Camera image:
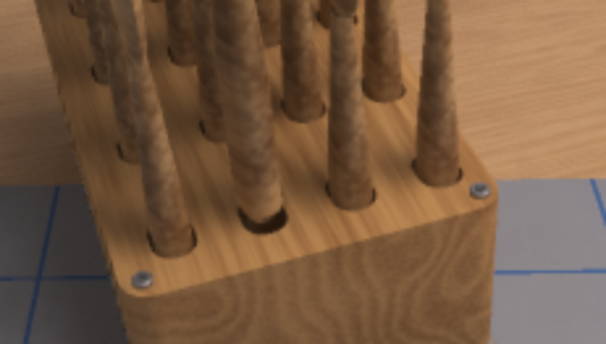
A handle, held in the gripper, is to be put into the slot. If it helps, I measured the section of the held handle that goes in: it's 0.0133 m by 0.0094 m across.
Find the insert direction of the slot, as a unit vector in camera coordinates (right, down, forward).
[0.08, 0.72, 0.69]

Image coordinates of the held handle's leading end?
[259, 213]

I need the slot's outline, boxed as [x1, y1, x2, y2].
[237, 194, 287, 234]

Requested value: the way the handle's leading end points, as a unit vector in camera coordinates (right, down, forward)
[0.07, 0.71, 0.70]

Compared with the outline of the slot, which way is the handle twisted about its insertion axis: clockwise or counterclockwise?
It's twisted counterclockwise.

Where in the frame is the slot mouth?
[262, 214]

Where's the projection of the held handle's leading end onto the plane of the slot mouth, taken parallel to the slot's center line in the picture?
[259, 213]

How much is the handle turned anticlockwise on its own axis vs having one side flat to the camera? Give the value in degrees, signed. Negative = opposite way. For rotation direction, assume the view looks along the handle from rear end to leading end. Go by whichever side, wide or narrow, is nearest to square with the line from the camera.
29

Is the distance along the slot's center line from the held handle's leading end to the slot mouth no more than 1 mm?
yes

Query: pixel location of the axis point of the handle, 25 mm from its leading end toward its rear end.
[249, 131]

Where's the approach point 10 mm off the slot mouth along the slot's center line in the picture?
[258, 182]
